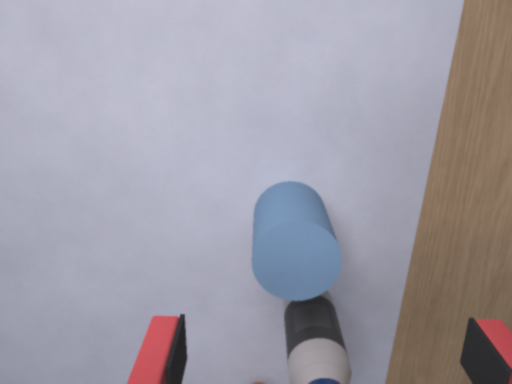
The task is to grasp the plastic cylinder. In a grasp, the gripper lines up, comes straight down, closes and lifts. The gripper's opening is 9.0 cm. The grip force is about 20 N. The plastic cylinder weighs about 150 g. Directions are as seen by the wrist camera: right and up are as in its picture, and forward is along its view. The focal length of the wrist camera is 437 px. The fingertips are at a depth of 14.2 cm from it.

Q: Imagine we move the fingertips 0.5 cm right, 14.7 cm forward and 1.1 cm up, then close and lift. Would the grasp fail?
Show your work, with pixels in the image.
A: Open fingertips: (229, 246) and (365, 248)
Their height above the table: 4.7 cm
Way in: clear.
The fingers overlap it by 2.5 cm from their tips.
Width at the pads: 5.4 cm
Once gripped, the pads press on it head-on.
Weight: about 150 g
Center of mass: (292, 235), 0.3 cm horizontally from the middle of where it's gripped
The pads can hold that.
Answer: No.
